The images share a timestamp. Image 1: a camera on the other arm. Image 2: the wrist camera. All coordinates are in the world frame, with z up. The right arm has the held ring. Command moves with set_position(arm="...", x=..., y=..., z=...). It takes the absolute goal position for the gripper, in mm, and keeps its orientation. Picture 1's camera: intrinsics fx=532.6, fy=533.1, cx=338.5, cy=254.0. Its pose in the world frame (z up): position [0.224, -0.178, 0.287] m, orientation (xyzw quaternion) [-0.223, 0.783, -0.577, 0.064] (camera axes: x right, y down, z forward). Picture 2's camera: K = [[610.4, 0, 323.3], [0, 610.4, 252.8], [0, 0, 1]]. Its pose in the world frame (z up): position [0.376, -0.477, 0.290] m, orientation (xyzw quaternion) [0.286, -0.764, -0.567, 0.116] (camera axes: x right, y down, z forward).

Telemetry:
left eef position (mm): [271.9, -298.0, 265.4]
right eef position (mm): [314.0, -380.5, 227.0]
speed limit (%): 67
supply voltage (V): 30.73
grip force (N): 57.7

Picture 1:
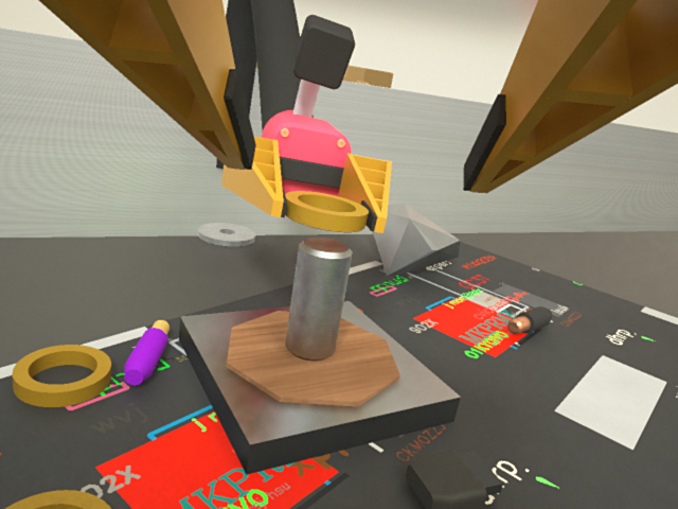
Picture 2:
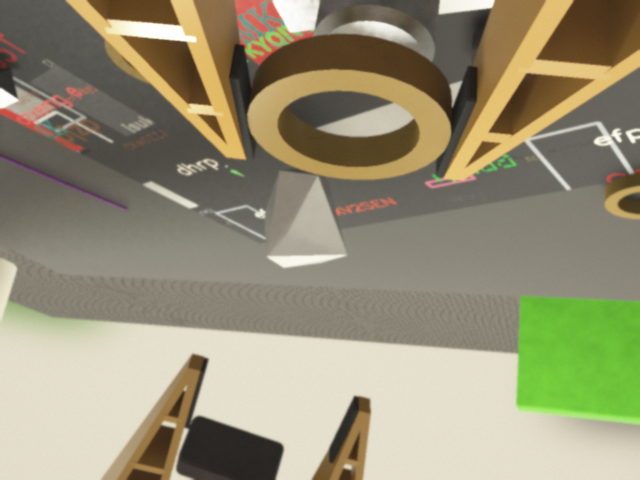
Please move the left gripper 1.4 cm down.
set_position(arm="left", x=271.9, y=-298.0, z=251.4)
